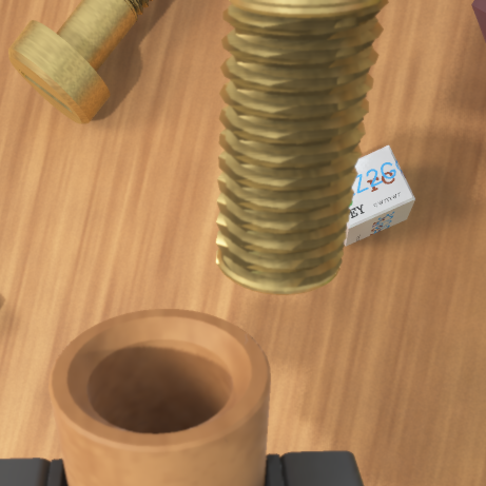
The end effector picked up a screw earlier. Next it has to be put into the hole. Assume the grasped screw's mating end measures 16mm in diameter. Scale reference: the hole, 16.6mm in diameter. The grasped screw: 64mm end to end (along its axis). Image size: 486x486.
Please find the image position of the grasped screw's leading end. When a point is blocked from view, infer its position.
(277, 262)
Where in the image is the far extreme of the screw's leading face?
(274, 233)
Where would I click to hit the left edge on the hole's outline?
(85, 369)
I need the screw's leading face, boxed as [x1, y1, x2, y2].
[220, 233, 336, 294]
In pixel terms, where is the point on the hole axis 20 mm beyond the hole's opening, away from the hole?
(146, 203)
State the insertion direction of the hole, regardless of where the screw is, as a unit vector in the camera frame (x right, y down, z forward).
[0.07, 0.76, 0.64]
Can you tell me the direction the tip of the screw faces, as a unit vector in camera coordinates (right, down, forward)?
[0.04, 0.75, 0.66]
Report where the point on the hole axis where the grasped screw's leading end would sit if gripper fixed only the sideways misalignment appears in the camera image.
(157, 348)
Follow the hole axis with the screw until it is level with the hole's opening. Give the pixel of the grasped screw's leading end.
(276, 282)
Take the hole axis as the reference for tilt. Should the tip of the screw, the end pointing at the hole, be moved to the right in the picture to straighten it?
Yes
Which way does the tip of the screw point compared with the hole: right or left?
Left
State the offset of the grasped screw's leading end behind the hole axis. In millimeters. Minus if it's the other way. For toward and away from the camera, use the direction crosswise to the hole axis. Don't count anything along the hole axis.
17.9
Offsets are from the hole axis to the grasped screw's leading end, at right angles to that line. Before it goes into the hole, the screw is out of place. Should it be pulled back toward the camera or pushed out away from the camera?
Pulled back
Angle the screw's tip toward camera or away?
toward
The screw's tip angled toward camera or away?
away
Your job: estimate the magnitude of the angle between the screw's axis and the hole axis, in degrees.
2
